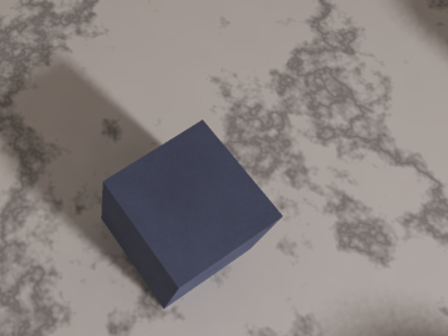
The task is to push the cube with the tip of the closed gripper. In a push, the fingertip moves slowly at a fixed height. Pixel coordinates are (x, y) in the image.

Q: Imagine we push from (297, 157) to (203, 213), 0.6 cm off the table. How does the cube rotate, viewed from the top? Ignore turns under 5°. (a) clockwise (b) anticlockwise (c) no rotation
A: c
